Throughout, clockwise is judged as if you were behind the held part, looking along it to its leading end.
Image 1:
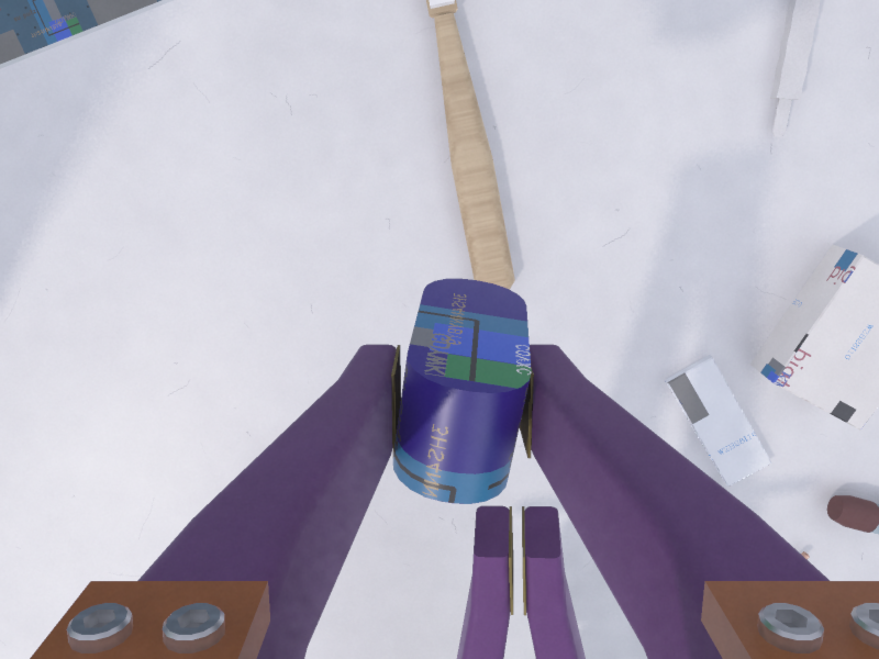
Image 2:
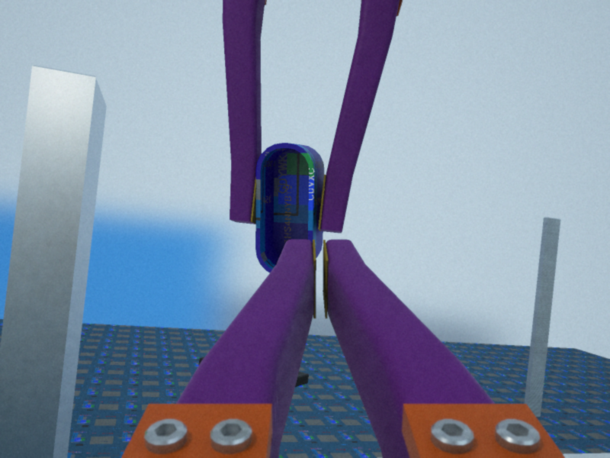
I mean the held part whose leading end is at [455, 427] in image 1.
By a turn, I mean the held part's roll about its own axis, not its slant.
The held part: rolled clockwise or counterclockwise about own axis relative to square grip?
Clockwise
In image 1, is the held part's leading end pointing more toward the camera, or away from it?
Away
